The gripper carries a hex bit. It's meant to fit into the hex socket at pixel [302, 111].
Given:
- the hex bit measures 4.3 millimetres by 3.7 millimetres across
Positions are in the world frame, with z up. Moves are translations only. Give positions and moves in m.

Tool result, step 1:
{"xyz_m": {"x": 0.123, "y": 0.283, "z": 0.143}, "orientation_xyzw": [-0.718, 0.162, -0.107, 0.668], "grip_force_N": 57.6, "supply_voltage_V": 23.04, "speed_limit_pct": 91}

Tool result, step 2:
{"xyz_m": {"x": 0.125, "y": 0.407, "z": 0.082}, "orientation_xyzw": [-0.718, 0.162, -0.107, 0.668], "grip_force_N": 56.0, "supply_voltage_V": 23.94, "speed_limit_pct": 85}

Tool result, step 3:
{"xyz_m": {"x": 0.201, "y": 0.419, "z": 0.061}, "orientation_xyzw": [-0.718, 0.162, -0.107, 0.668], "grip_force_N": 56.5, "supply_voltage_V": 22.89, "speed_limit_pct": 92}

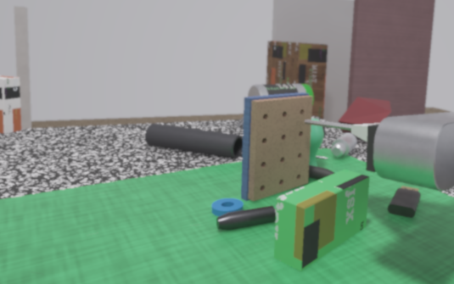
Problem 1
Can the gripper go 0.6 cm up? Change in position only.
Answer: {"x": 0.000, "y": 0.000, "z": 0.006}

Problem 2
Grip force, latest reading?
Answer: 56.5 N
